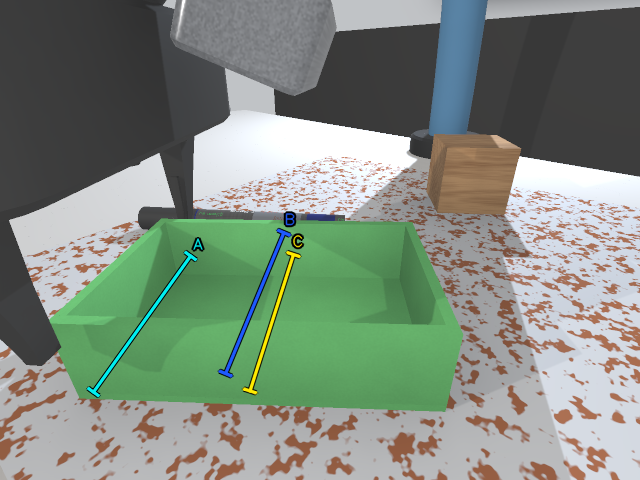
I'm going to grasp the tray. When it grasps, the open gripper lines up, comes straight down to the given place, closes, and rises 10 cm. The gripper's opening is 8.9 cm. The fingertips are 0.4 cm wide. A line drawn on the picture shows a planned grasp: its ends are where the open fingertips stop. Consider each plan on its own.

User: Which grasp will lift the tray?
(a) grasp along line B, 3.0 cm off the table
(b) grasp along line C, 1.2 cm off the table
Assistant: (b)
